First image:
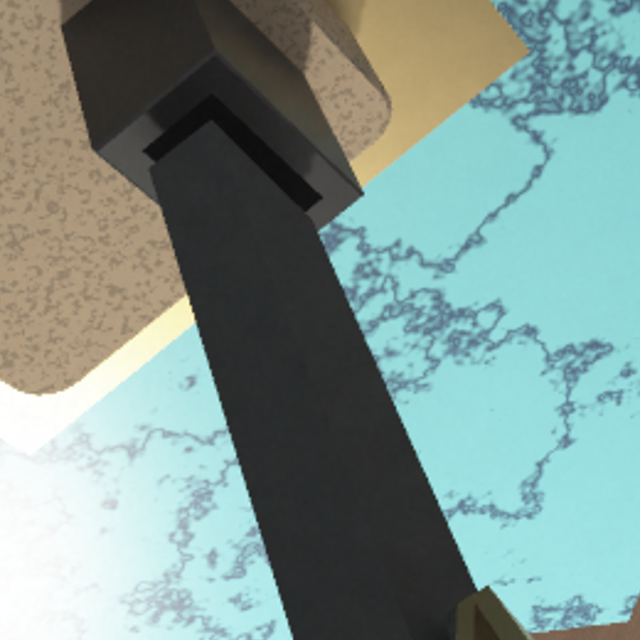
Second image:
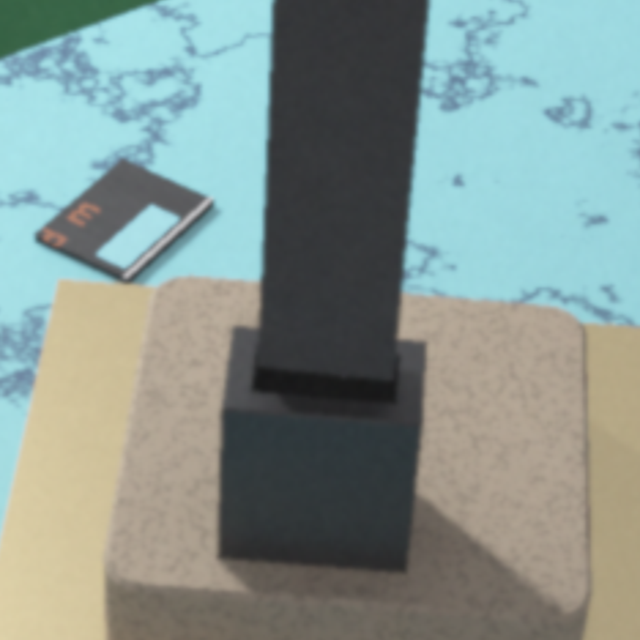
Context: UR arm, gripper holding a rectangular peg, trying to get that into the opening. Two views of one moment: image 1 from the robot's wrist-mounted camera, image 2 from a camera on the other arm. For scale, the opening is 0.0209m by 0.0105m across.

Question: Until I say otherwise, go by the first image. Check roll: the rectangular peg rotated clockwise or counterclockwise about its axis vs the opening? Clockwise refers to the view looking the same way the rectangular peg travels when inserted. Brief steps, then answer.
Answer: Across its tip, its midline runs from [206, 210] to [257, 172]
Matched to the opening, that would run from [207, 211] to [256, 171]
So it's rolled about 2° clockwise
Answer: clockwise

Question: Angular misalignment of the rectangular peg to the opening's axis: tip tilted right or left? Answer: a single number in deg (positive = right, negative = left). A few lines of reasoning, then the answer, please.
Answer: Tip at [231, 191]
50 mm back along its center line: [345, 488]
If it were straight, that would be at [345, 488]
The difference has a component of 0.0 px left
At about 11.23 px/mm, that's 0.0 / 11.23 = 0.0 mm
Its tail end leans asin(0.0 / 50) = 0° that way
Answer: 0
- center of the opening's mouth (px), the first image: [236, 175]
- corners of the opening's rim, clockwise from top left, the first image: [141, 150], [211, 92], [323, 197], [258, 250]
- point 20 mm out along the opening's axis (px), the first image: [274, 273]
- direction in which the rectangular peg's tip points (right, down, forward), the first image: [-0.36, -0.55, 0.75]
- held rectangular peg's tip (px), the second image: [328, 355]
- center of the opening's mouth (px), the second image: [326, 373]
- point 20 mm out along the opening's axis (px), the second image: [333, 266]
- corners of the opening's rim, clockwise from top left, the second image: [256, 342], [400, 354], [397, 404], [250, 392]
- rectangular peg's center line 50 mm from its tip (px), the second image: [347, 68]
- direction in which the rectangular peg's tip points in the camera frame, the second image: [-0.08, 0.71, 0.70]
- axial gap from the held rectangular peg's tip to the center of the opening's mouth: 2.3 mm
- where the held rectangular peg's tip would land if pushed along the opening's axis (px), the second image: [327, 367]
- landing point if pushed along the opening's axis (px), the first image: [228, 181]
